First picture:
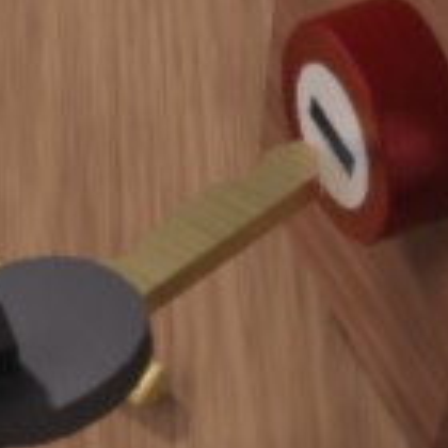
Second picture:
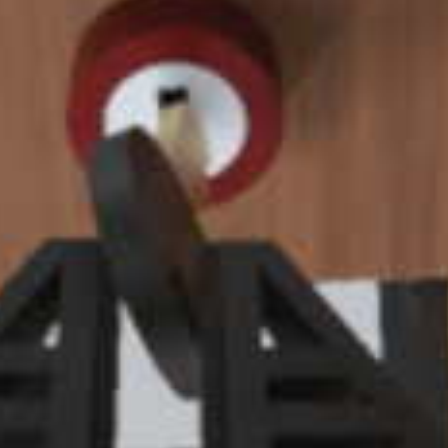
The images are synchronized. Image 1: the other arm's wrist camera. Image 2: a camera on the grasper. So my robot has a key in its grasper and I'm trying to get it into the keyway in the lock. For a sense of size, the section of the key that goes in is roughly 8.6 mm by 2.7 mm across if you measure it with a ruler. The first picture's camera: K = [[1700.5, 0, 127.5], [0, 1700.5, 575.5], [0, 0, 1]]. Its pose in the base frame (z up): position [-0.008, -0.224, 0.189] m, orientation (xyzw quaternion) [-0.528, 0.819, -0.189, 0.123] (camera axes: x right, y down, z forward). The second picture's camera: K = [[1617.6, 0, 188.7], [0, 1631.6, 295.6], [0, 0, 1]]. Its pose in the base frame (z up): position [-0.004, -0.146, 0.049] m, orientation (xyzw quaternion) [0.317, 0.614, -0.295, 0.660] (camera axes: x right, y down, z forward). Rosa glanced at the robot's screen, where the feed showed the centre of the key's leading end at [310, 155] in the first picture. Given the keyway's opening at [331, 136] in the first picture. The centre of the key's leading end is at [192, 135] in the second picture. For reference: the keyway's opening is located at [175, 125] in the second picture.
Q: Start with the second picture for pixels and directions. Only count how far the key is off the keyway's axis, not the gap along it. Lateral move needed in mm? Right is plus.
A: -1.8 mm
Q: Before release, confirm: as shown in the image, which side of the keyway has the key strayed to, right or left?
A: Right
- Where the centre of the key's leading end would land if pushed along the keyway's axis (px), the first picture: [329, 148]
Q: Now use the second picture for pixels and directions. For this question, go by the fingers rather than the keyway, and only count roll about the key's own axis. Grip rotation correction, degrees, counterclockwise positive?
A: -25°
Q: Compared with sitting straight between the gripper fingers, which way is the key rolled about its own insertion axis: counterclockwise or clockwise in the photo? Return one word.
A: counterclockwise
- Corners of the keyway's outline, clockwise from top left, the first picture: [312, 92], [355, 159], [351, 181], [309, 114]
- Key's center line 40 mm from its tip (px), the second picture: [162, 277]
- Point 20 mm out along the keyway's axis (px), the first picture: [148, 203]
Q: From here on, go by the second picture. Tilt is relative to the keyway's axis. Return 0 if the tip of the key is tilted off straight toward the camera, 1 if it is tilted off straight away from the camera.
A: 1
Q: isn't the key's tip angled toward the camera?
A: no
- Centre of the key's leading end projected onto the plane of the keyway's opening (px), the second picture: [192, 124]
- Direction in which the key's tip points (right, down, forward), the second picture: [0.06, -0.37, 0.93]
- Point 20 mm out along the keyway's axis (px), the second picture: [173, 240]
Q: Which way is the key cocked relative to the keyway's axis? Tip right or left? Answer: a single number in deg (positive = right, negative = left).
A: 4
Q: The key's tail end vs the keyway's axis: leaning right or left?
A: Left
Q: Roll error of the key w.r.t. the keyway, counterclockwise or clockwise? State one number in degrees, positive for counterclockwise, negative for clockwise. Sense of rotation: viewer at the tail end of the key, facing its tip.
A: 20
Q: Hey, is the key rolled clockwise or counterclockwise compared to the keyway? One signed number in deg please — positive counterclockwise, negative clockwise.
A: 20
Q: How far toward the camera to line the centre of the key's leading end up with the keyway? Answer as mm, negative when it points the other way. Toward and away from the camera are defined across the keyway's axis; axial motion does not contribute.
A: -0.1
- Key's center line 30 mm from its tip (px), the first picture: [82, 312]
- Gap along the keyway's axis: 2.1 mm
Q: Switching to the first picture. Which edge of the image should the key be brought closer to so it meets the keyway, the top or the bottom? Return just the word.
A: top
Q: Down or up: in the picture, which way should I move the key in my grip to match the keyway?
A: up
